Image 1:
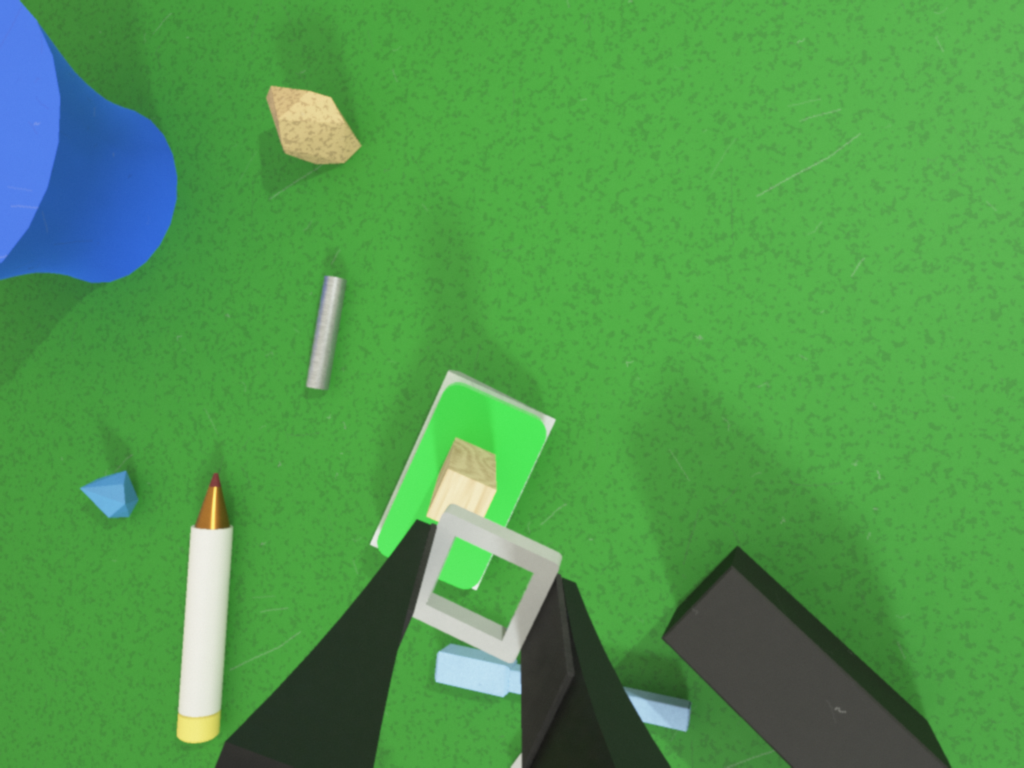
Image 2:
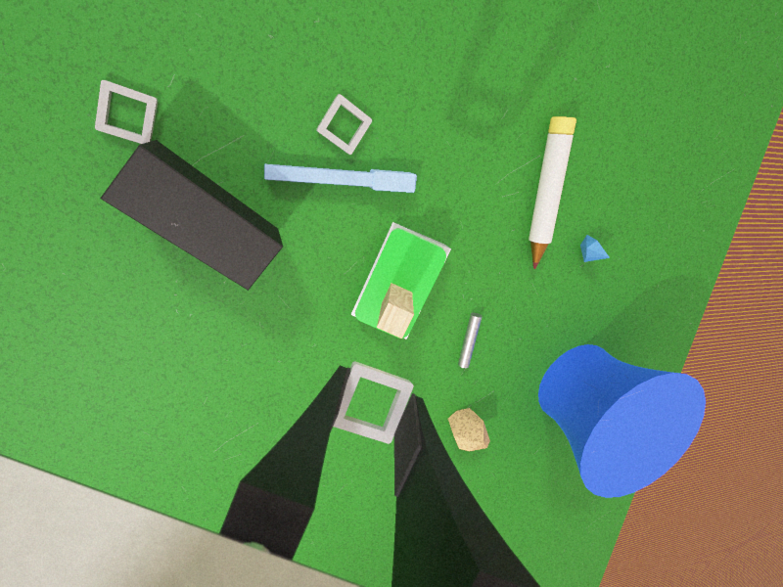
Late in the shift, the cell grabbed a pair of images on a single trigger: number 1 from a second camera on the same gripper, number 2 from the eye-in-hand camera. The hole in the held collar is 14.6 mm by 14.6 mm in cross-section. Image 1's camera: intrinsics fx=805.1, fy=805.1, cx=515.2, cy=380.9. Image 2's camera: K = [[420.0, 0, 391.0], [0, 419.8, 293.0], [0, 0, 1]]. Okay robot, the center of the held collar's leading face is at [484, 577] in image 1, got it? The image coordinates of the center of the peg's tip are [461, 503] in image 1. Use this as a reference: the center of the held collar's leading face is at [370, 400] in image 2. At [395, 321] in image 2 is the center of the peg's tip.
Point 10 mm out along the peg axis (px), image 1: [459, 513]
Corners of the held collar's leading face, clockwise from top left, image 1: [450, 500], [564, 554], [517, 651], [408, 599]
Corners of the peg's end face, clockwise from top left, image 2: [388, 303], [413, 314], [402, 338], [376, 327]
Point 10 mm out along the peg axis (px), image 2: [394, 327]
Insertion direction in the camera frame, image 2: [0.03, -0.24, 0.97]
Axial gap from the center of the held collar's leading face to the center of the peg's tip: 70.6 mm
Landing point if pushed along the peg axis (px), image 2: [381, 331]
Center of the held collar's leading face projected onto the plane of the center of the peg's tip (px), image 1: [486, 482]
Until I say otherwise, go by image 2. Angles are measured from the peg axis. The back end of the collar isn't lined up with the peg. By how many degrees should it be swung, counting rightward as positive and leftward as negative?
-11.9°
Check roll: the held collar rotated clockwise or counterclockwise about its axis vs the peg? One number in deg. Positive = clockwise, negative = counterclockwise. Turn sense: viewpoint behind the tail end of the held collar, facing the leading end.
-1.6
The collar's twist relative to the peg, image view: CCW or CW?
CCW
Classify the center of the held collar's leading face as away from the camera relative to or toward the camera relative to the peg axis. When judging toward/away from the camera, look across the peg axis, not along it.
Away
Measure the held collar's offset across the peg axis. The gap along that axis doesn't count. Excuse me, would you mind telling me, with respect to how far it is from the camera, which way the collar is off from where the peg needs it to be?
Too far from the camera
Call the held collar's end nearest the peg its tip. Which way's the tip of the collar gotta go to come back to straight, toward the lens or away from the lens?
Toward
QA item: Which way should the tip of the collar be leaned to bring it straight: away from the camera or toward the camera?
The tip should be leaned 10.3° toward the camera.
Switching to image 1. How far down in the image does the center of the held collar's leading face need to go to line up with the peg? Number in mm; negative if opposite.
+5.5
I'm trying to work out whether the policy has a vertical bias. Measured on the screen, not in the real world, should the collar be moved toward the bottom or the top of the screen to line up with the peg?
Bottom
